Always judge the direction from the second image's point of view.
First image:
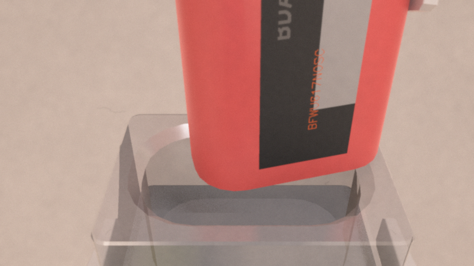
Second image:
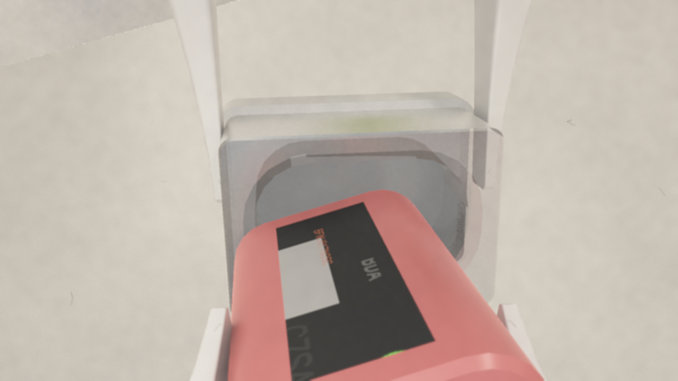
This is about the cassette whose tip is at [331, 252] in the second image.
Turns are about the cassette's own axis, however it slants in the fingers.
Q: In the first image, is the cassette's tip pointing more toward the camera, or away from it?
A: away
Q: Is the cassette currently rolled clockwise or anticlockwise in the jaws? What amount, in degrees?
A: 14° anticlockwise
